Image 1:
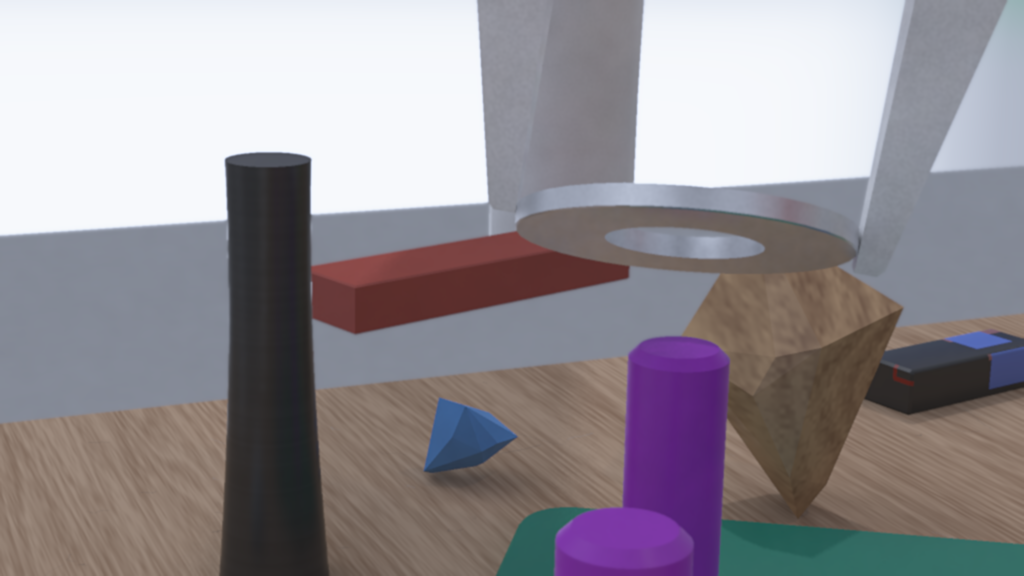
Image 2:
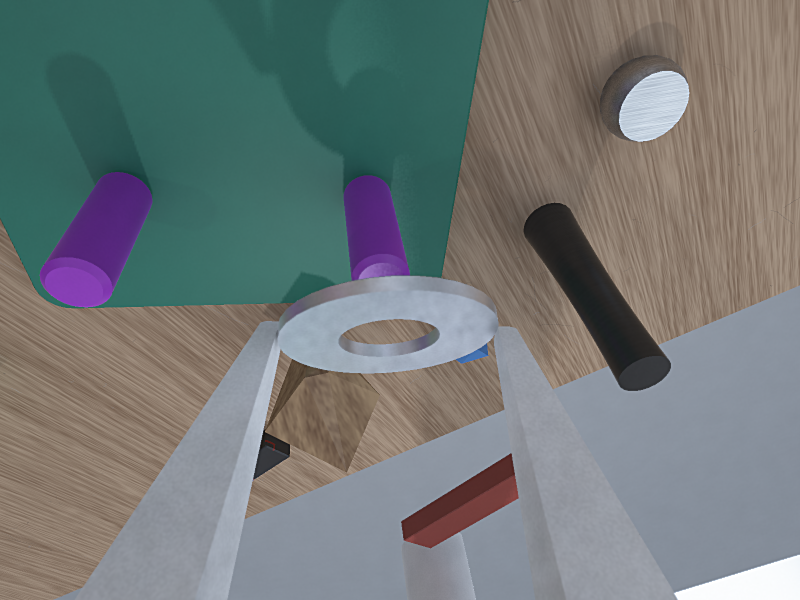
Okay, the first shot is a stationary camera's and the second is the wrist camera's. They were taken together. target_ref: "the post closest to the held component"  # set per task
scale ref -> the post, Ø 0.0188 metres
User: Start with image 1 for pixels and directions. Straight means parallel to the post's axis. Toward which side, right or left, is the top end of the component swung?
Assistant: right
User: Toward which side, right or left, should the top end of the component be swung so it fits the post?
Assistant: left
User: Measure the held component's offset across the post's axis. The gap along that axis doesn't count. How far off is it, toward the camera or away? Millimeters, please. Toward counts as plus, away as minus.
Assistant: -1.1 mm
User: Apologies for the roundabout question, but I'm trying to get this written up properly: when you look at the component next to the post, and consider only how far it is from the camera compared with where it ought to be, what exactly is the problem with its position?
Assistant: It's too far from the camera
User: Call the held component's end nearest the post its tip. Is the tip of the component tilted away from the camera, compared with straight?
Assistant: No
